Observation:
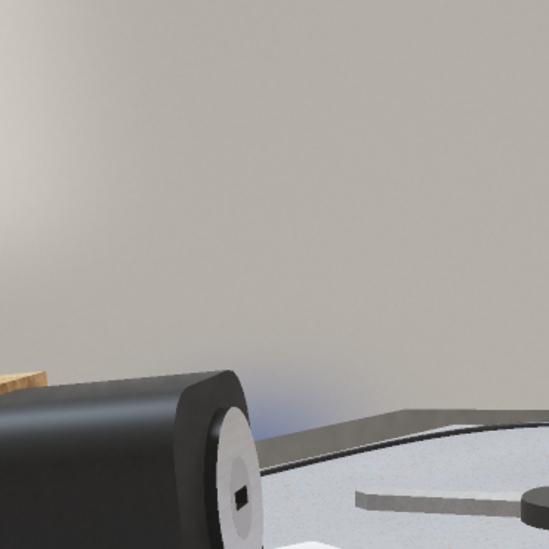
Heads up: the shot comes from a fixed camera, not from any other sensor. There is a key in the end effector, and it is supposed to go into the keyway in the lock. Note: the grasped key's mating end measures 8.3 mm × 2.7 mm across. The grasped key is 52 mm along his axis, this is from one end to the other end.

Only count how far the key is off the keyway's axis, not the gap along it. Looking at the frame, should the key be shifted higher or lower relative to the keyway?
Higher
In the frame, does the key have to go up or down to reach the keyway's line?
It has to go up in the frame.
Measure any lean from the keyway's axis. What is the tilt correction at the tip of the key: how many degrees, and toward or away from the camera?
6° toward the camera
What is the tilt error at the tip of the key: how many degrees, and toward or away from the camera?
6° away from the camera
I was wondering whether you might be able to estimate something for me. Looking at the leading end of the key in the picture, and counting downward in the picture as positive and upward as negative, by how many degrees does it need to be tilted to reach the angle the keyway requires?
+7°
